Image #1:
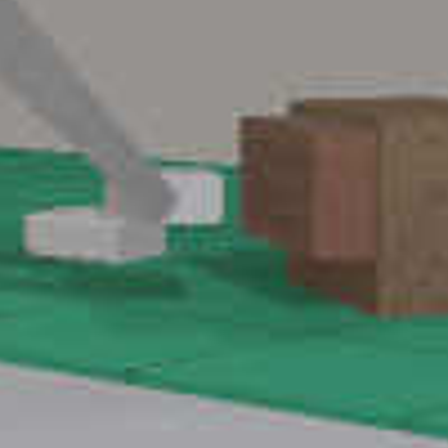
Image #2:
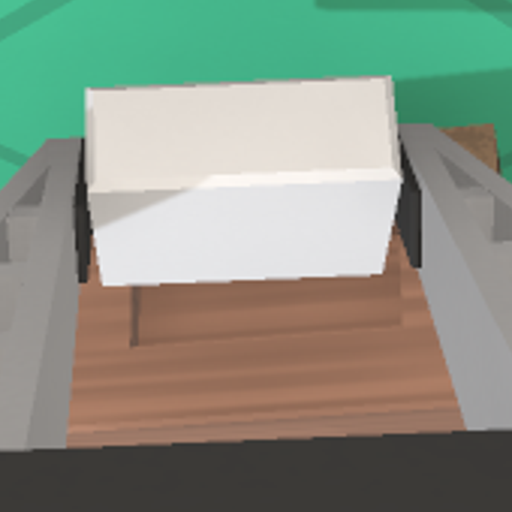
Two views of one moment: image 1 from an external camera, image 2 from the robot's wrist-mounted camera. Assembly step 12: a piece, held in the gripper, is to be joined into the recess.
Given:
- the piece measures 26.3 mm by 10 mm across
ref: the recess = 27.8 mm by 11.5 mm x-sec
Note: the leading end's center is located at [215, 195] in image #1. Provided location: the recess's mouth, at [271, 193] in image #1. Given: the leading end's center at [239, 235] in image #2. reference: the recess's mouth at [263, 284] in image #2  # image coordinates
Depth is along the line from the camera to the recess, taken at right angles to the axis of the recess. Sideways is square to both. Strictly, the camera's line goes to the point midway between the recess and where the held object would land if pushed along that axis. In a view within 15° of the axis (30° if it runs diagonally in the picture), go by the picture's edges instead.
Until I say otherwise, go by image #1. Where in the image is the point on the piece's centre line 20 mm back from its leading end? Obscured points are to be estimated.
[119, 195]

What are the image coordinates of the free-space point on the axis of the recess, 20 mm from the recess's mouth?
[179, 196]

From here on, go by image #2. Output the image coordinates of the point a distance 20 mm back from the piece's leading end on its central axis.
[241, 138]

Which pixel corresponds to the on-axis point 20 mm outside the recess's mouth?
[222, 200]

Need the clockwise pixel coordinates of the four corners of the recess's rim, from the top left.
[132, 244], [397, 221], [402, 326], [130, 347]

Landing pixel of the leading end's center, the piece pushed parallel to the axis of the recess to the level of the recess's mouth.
[263, 284]

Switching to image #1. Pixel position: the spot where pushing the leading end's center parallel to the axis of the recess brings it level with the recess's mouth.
[271, 193]

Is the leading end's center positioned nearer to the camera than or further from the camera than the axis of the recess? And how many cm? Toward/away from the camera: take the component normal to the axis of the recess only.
0.00 cm

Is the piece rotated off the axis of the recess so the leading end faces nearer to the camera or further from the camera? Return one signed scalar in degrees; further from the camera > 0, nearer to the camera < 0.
-11.8

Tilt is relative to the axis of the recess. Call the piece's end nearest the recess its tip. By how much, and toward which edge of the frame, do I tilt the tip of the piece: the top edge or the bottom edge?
2.1° toward the top edge

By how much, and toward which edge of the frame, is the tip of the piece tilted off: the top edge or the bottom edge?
2.1° toward the bottom edge

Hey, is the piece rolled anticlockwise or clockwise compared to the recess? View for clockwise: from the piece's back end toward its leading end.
Anticlockwise

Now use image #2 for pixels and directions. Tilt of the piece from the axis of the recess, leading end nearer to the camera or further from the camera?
Further
